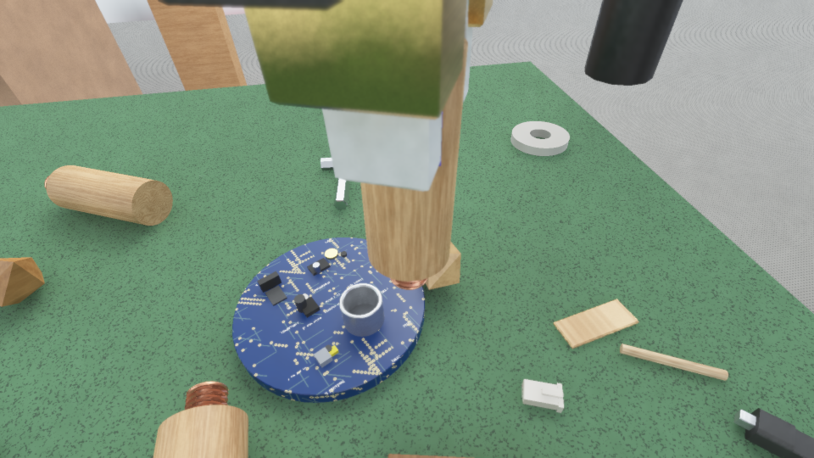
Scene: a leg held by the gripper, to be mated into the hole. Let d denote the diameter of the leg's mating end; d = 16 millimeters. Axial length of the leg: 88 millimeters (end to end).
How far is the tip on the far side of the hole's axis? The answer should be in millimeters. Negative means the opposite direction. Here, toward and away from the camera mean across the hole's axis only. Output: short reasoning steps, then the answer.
Tip at x=408, y=276, hole at x=360, y=299
Gap along the axis ≈ 27.5 mm
Pushed straight in, it lands at x=410, y=316
Its miss has a component of 22.9 px towards the camera
Scale that way ≈ 1.76 px/mm
Offset = 22.9 / 1.76 = 13.0 mm
So: -13.0

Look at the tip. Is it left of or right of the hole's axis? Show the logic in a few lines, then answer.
Tip at x=408, y=276, hole at x=360, y=299
Gap along the axis ≈ 27.5 mm
Pushed straight in, it lands at x=410, y=316
Its miss has a component of 47.7 px right
Scale that way ≈ 2.16 px/mm
Offset = 47.7 / 2.16 = 22.1 mm
So: right
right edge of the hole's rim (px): x=378, y=297
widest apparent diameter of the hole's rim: 36 px
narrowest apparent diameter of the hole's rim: 28 px
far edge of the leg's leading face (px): x=406, y=263
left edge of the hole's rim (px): x=343, y=301
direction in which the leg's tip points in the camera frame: [0.01, 0.75, 0.66]
